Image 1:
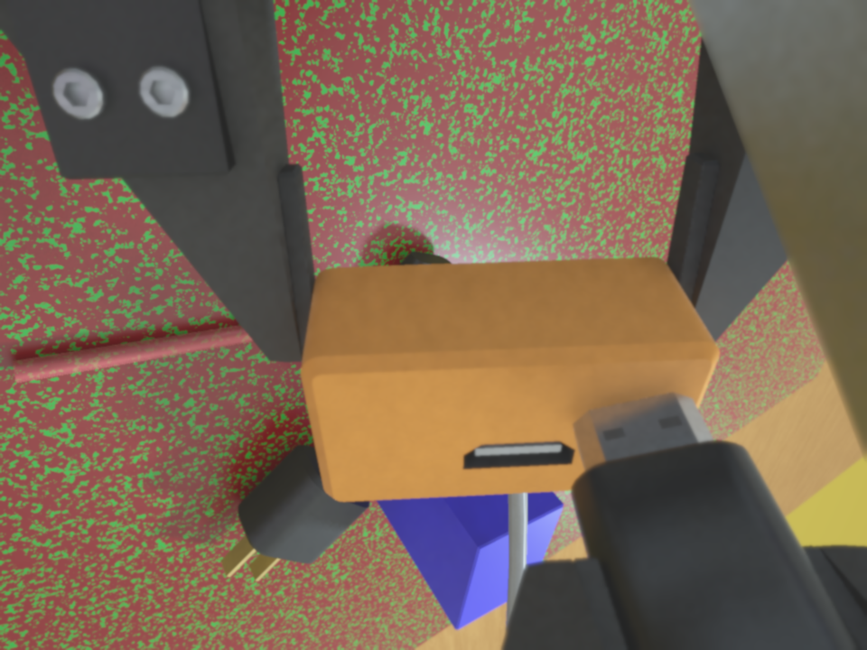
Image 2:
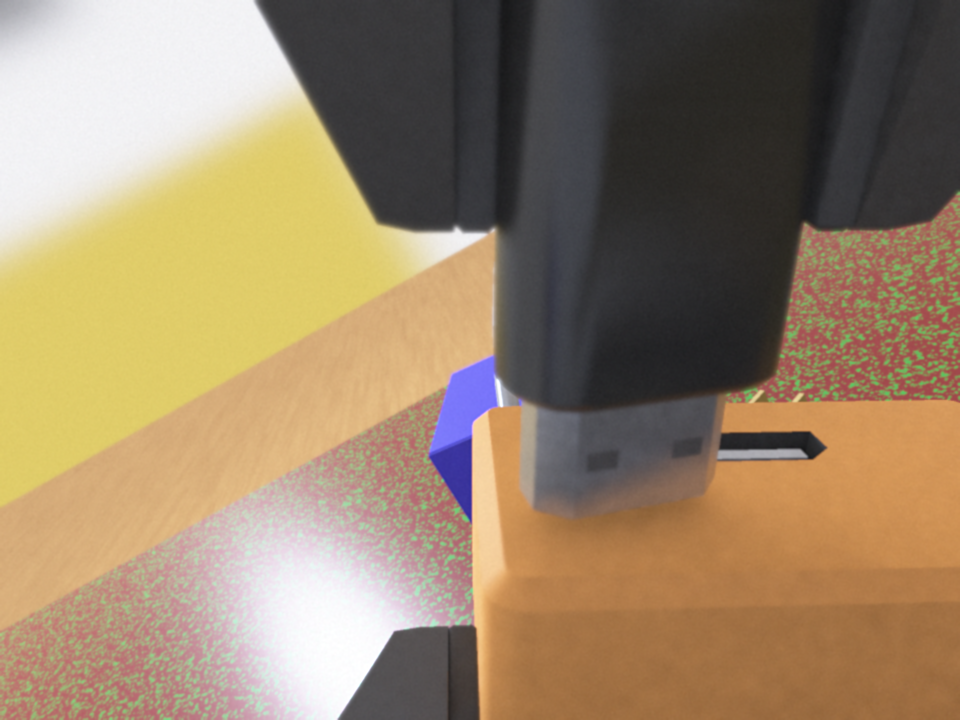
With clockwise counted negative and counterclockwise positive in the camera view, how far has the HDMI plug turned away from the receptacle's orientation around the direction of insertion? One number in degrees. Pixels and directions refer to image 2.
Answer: +15°
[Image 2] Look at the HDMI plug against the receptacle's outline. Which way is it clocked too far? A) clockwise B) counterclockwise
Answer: B
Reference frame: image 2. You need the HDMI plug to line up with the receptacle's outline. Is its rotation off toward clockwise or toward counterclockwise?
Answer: It's off toward counterclockwise.
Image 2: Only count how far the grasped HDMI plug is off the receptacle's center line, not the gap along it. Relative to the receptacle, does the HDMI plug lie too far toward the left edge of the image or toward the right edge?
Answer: It lies too far toward the left edge.
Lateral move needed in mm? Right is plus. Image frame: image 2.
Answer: 8.0 mm
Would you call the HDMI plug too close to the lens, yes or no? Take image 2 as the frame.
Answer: Yes
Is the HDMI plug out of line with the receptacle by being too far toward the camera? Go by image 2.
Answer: Yes
